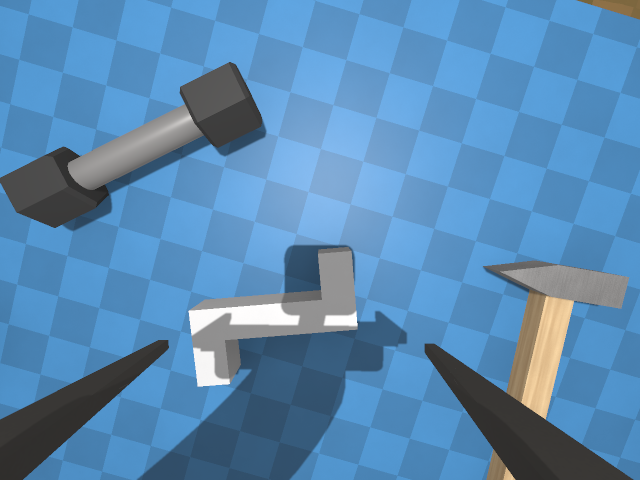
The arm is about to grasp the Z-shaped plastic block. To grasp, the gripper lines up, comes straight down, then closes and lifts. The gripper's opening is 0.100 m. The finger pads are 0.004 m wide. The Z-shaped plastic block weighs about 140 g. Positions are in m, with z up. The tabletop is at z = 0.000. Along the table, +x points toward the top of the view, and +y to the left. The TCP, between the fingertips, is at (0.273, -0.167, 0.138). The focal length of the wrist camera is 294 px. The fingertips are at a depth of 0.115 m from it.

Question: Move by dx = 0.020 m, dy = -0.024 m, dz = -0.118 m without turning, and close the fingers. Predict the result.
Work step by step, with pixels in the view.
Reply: Open fingertips: (276, 255) and (403, 256)
Their height above the table: 0.020 m
Way in: clear.
The fingers overlap it by 0.011 m from their tips.
Width at the pads: 0.024 m
Once gripped, the pads press on it head-on.
Weight: about 140 g
Center of mass: (276, 313), 0.068 m horizontally from the middle of where it's gripped
The pads can hold that.
Answer: It's held firmly, and lifts cleanly.

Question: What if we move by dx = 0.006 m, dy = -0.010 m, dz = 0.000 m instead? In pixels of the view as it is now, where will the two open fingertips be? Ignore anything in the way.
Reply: (194, 330) and (451, 333)

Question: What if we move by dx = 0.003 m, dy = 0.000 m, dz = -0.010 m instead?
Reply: (180, 327) and (416, 330)

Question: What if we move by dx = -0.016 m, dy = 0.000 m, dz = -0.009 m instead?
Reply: (181, 371) and (416, 375)

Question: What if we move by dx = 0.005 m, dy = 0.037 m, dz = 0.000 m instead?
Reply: (74, 331) and (329, 334)

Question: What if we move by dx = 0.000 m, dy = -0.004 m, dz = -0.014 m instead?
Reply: (195, 330) and (423, 333)

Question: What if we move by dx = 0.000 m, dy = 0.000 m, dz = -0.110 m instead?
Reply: (244, 282) and (375, 284)

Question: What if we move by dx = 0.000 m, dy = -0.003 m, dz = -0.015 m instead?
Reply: (191, 329) and (418, 332)
